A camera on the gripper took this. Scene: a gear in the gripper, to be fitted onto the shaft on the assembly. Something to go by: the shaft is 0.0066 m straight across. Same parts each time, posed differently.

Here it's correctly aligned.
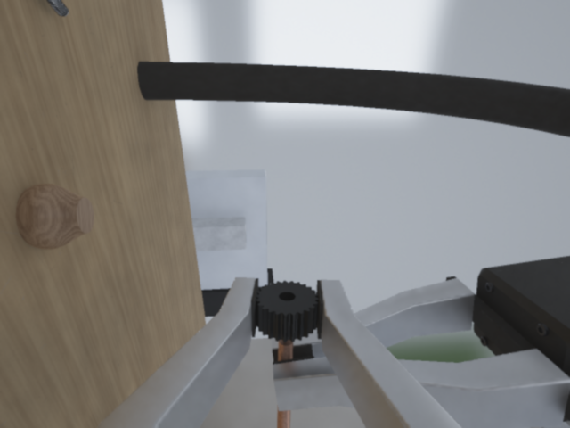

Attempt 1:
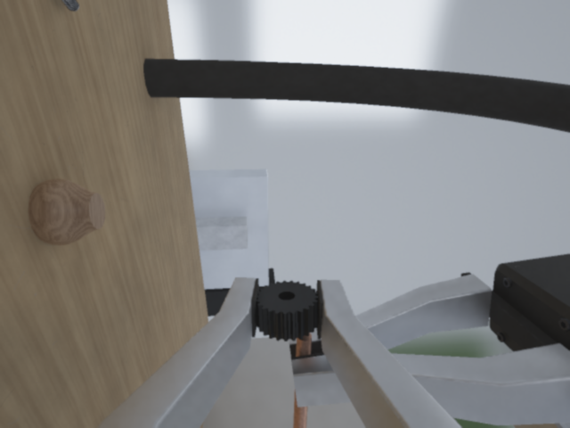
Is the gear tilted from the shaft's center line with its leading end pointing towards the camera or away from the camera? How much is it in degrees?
towards, 1 degree
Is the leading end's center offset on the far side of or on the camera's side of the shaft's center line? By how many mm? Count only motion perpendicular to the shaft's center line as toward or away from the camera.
far side, 0.1 mm
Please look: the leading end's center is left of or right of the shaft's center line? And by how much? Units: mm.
left, 7.6 mm
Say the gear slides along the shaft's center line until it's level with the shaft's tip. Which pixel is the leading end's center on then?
(287, 334)

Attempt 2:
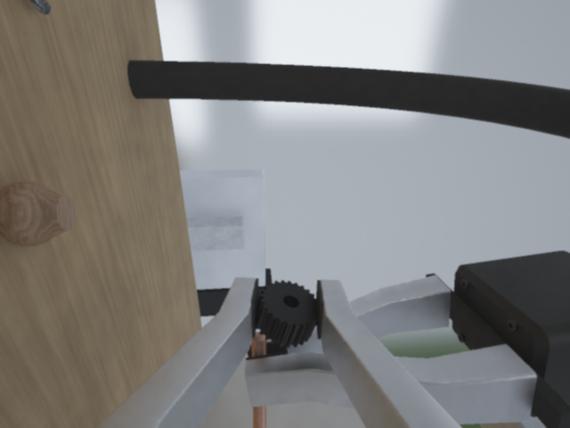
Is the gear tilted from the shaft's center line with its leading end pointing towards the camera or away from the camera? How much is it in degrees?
away, 10 degrees
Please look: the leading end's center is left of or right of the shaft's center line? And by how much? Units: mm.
right, 10.5 mm
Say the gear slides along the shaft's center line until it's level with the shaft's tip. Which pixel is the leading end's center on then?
(282, 336)

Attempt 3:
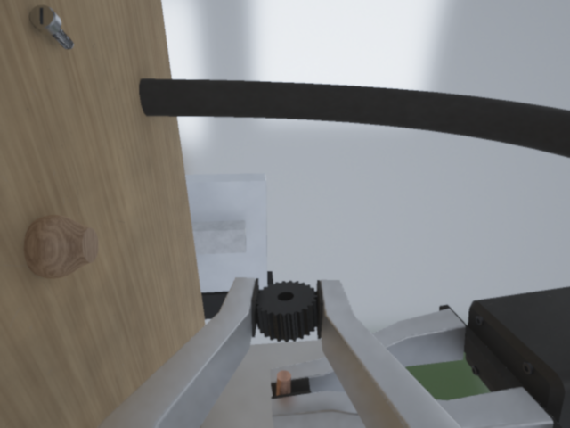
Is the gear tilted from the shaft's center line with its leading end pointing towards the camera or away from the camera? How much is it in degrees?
0 degrees
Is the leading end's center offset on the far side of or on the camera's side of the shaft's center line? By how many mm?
camera's side, 0.1 mm
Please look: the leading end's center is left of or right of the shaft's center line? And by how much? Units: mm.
right, 1.2 mm
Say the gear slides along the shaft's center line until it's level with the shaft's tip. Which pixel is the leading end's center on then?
(286, 375)

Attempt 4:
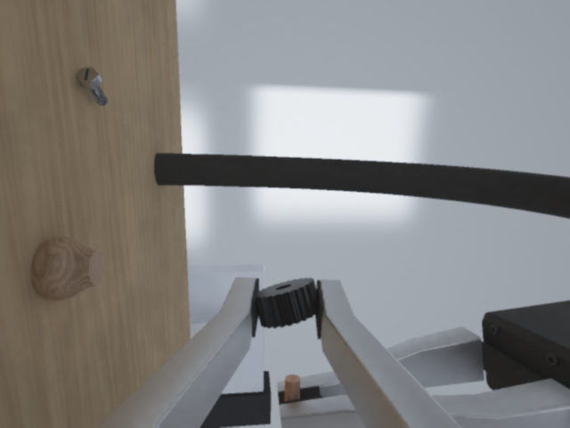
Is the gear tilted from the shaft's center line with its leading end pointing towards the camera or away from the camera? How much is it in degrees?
towards, 3 degrees
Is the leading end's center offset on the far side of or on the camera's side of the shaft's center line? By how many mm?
far side, 0.7 mm
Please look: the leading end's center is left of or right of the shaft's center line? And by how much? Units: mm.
left, 1.4 mm
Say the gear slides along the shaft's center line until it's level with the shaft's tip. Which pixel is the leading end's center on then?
(289, 377)
